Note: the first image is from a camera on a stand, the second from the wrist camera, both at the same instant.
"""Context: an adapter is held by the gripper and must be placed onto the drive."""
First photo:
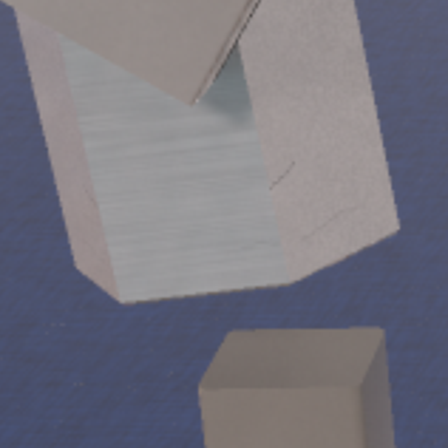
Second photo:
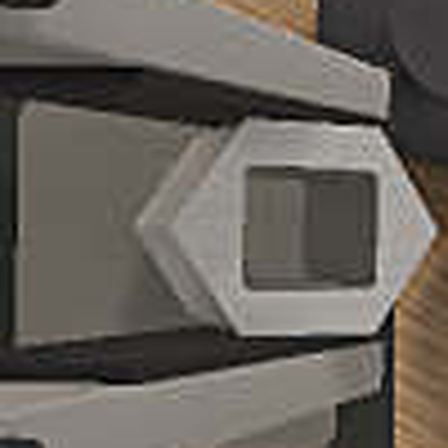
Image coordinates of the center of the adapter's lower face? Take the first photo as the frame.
(238, 252)
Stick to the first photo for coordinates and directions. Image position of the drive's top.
(293, 357)
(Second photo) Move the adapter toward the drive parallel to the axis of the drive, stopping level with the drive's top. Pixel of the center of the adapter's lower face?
(246, 230)
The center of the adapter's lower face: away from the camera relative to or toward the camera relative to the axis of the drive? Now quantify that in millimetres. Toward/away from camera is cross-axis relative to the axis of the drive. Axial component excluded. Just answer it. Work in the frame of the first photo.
3.6 mm away
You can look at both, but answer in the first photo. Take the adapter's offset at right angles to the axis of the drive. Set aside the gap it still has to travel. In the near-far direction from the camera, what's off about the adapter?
It's too far from the camera.
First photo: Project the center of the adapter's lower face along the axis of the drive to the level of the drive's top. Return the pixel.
(248, 345)
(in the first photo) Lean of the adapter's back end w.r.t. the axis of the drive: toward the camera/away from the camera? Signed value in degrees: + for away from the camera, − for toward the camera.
4
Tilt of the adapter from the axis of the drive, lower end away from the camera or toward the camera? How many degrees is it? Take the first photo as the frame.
4 degrees toward
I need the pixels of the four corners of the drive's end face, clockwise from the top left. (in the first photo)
(229, 329), (386, 327), (360, 386), (195, 389)
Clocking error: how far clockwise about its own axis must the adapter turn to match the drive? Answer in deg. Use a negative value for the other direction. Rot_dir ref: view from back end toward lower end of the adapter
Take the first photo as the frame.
-1
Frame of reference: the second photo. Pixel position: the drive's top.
(212, 209)
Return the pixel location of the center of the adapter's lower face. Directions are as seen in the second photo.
(248, 227)
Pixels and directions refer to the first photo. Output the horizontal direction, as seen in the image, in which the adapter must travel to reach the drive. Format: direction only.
right
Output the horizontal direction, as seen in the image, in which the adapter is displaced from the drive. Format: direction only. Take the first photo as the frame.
left
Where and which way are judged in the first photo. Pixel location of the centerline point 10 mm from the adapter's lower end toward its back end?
(212, 132)
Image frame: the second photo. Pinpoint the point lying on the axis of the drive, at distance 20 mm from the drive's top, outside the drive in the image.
(215, 200)
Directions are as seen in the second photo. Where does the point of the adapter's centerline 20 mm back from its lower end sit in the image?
(277, 228)
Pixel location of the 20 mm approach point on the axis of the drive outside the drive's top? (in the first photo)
(269, 120)
